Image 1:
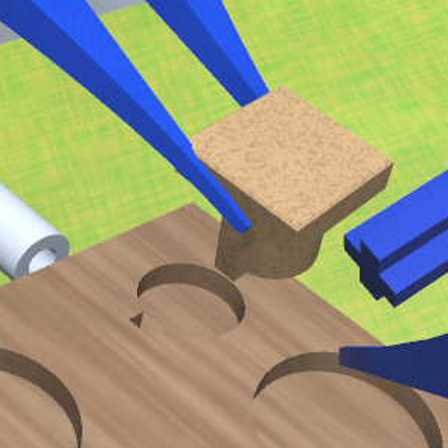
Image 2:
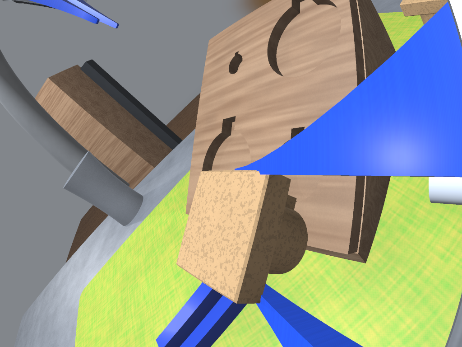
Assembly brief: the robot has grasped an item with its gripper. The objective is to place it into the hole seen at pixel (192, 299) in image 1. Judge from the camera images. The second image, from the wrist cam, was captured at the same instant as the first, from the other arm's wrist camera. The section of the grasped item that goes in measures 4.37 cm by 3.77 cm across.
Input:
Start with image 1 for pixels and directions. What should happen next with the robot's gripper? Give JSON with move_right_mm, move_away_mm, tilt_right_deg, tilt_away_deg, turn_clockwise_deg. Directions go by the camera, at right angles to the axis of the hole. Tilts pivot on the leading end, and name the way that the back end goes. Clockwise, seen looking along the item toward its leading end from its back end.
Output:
{"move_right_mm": -20.7, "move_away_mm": -35.6, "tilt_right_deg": 4, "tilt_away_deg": 10, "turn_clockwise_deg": 0}
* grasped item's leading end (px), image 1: (269, 243)
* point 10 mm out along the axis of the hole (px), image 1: (197, 277)
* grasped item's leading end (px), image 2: (281, 240)
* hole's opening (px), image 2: (294, 169)
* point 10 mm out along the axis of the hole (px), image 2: (283, 166)
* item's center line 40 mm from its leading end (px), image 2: (224, 228)
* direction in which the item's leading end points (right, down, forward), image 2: [0.76, 0.30, 0.57]
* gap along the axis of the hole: 0.7 cm
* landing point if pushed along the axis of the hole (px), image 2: (288, 240)
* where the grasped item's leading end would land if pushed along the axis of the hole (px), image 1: (264, 256)
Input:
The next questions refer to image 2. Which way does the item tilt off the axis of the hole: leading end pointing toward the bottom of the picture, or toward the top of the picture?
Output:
down
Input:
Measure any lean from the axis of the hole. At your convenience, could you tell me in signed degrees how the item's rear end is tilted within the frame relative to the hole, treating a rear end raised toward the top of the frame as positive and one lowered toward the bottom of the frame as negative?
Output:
+11°
